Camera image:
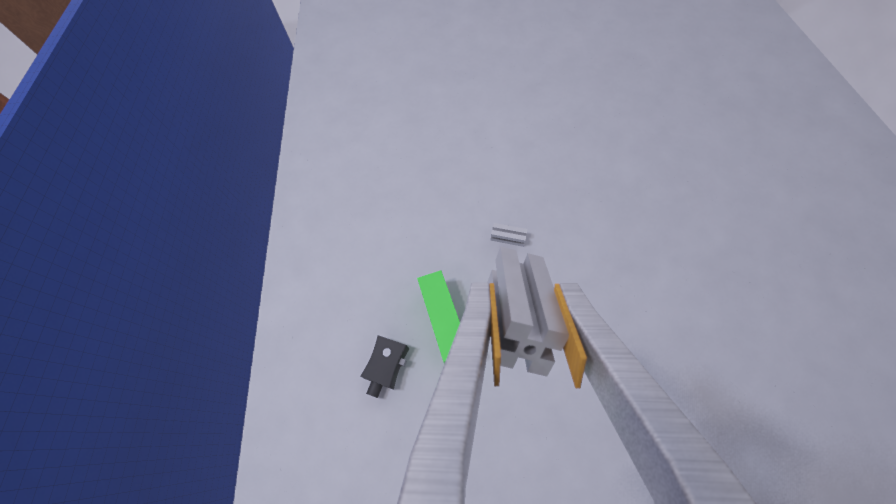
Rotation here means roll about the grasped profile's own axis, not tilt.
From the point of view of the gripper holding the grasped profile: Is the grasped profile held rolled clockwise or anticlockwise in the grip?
clockwise
